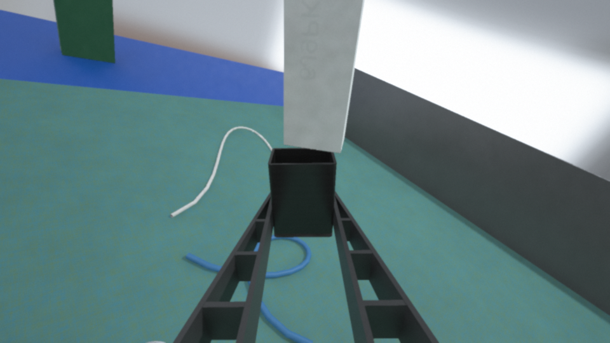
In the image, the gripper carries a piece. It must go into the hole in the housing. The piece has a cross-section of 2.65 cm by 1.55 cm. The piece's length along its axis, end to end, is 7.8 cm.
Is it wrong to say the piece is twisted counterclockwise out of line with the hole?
Yes
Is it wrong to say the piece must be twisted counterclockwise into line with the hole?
No
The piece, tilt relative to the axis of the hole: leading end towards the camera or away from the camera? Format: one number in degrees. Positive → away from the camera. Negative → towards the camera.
6
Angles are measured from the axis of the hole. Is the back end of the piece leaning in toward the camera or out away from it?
toward
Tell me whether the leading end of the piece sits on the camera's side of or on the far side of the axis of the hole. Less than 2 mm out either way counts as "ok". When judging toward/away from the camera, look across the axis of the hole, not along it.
ok
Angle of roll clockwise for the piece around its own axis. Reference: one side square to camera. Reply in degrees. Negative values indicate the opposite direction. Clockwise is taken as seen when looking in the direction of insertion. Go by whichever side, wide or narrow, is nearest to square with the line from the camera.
9
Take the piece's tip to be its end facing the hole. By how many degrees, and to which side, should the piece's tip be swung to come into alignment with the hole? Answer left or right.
3 degrees, right
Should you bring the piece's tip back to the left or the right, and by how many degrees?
The right, 3°
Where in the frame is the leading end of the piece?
x=314, y=142
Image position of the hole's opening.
x=302, y=155
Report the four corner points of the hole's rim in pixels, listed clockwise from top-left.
x=274, y=148, x=330, y=148, x=334, y=162, x=270, y=163
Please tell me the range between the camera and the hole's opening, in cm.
12.2 cm
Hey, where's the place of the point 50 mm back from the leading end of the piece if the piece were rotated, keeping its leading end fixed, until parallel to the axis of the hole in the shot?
x=316, y=18
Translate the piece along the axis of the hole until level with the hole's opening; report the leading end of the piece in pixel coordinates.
x=314, y=155
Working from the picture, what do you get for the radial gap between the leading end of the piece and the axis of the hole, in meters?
0.0061 m
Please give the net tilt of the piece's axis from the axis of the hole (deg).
7 deg
